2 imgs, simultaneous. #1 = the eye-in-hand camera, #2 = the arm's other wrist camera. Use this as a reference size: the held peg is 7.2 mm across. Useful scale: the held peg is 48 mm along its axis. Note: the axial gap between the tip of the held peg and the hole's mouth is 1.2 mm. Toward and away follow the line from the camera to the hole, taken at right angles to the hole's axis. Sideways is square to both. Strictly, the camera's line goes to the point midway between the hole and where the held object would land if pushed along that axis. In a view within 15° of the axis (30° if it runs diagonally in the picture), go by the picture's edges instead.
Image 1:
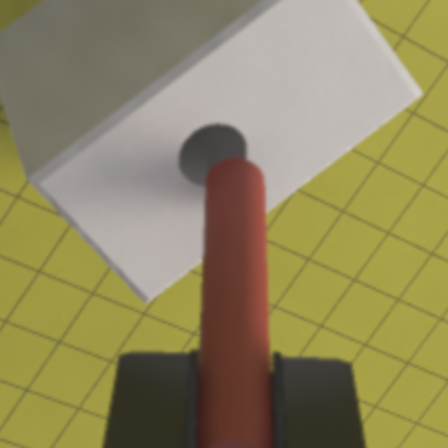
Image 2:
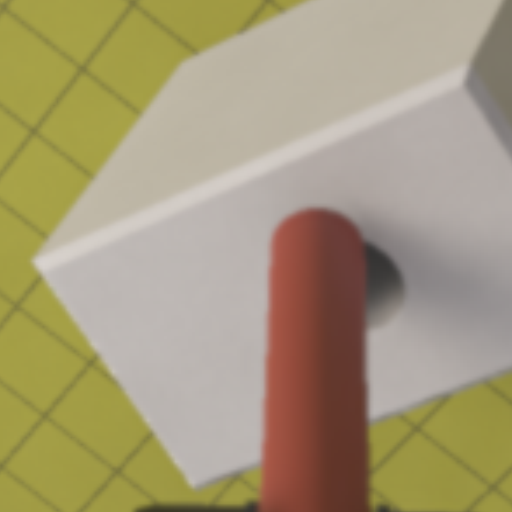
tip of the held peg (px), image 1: (235, 183)
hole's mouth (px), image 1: (213, 155)
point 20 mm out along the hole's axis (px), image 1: (264, 248)
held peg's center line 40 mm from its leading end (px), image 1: (234, 410)
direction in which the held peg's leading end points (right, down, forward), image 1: [0.00, -0.43, 0.90]
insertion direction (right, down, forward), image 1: [-0.29, -0.41, 0.87]
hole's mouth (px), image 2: (351, 284)
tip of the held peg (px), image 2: (317, 247)
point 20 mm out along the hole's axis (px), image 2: (271, 437)
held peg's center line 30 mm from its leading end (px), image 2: (315, 497)
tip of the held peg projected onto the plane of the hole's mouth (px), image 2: (321, 239)
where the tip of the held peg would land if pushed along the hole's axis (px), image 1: (232, 178)
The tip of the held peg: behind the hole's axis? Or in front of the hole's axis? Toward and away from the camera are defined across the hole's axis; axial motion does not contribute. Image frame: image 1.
behind
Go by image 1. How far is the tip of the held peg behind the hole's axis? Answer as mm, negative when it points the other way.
4.3
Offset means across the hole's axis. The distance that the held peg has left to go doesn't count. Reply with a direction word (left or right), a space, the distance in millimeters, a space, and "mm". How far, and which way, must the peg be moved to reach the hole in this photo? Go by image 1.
left 0.7 mm
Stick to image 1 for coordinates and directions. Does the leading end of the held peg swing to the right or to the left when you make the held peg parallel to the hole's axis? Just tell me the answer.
left
